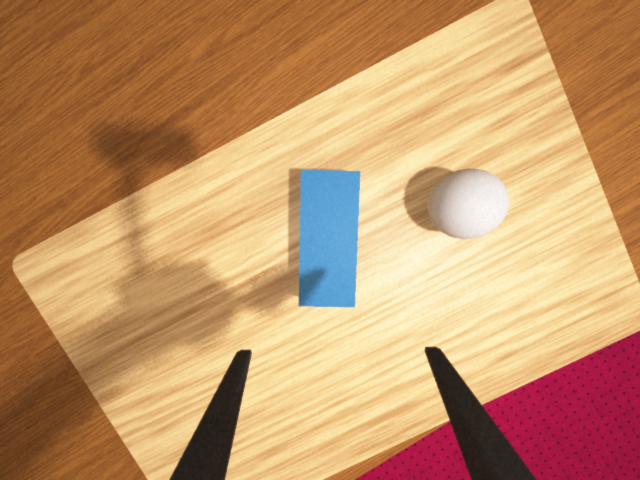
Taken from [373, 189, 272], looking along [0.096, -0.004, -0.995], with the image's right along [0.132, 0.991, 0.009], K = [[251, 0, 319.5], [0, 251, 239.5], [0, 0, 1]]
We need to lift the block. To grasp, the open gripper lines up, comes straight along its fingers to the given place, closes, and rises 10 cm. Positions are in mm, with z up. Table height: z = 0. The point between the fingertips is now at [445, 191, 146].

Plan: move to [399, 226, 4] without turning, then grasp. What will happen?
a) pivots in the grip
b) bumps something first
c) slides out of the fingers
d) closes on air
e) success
b

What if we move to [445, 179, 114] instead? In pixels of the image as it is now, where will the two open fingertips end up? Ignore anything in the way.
[246, 327] and [385, 325]

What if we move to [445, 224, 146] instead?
[314, 343] and [487, 340]

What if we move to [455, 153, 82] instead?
[227, 326] and [344, 324]

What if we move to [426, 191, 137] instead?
[250, 310] and [414, 308]
